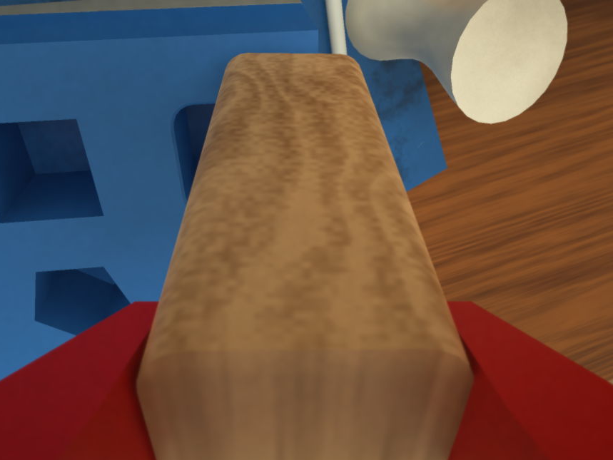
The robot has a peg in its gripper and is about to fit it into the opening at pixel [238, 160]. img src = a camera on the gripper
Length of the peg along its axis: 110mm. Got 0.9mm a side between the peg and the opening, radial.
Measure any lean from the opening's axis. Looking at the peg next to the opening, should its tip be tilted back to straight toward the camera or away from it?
Its tip should be tilted back away from the camera.
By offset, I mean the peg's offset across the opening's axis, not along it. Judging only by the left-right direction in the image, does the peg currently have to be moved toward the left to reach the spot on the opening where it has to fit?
Yes
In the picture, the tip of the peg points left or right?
right
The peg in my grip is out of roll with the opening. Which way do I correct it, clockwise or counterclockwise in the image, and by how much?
Counterclockwise, by 2°.
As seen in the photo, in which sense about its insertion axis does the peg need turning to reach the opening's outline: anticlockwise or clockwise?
anticlockwise
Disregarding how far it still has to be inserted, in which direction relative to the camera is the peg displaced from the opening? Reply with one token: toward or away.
toward
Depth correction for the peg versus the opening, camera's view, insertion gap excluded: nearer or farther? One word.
farther
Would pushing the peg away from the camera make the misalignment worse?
No
